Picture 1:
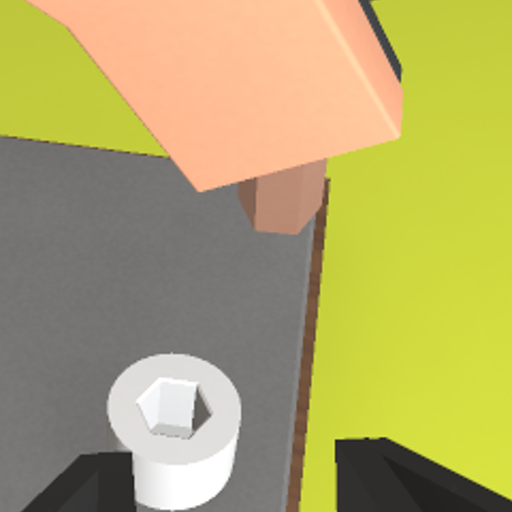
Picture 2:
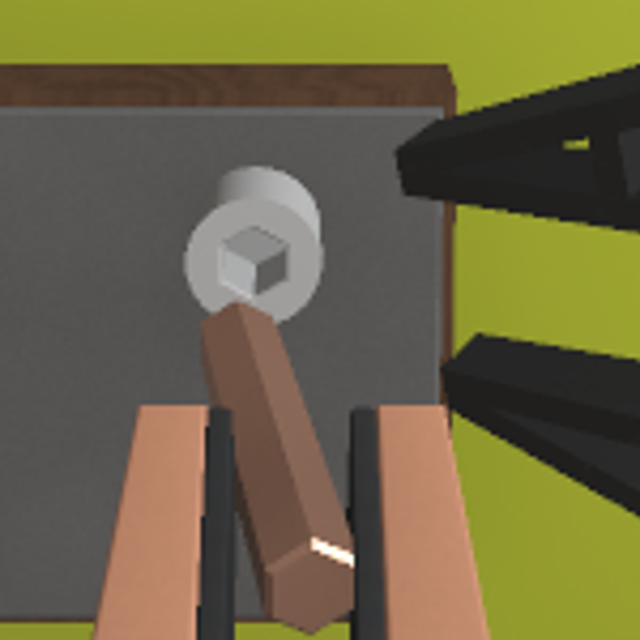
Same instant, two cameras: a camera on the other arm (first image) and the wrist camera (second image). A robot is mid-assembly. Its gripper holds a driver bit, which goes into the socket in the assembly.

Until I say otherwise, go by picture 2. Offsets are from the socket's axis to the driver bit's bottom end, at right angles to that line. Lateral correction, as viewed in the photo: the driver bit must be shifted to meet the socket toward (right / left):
Right
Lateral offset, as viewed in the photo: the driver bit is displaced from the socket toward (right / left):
Left
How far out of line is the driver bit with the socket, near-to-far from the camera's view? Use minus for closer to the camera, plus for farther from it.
-7.9 mm
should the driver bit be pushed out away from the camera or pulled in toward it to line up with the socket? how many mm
pushed out away from the camera, 7.9 mm
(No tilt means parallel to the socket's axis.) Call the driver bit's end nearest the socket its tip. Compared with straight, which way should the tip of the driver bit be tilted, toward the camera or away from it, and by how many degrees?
Away from the camera, 3°
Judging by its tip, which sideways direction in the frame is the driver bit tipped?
Left
